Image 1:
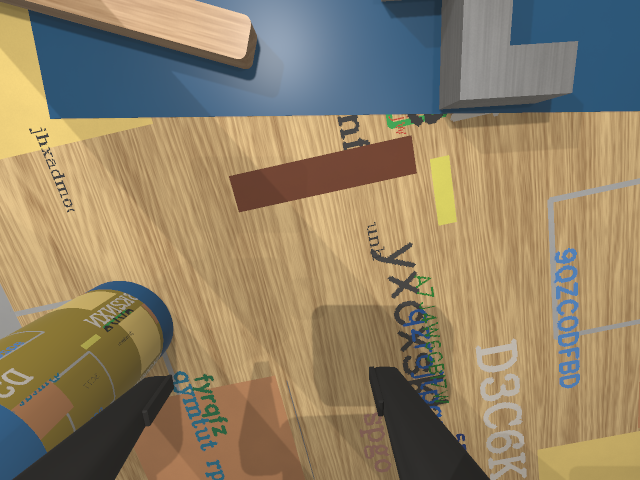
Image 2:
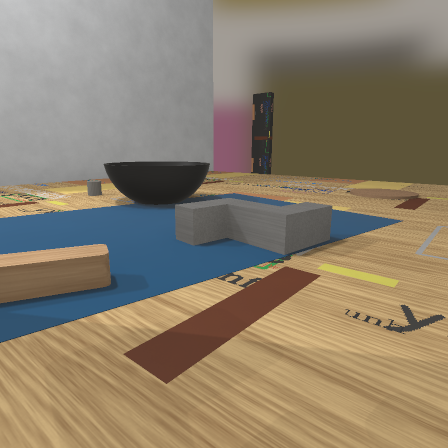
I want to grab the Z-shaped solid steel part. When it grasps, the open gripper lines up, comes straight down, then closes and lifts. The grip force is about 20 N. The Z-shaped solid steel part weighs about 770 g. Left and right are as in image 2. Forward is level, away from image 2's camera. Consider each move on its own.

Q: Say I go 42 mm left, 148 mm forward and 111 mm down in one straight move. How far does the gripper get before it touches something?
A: About 154 mm

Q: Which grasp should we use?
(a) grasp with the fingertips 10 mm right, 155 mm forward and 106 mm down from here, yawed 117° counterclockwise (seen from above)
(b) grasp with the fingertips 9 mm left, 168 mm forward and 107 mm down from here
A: (b)

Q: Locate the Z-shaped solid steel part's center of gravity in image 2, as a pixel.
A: (253, 222)

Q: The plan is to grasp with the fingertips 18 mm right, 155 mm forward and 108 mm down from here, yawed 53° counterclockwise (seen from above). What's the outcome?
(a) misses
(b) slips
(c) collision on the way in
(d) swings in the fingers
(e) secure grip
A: d

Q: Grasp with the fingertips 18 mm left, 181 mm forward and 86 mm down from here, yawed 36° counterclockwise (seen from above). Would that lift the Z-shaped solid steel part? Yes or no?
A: No

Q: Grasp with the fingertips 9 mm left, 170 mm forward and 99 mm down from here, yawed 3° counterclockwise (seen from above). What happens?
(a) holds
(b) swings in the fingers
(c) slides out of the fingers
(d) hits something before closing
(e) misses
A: a
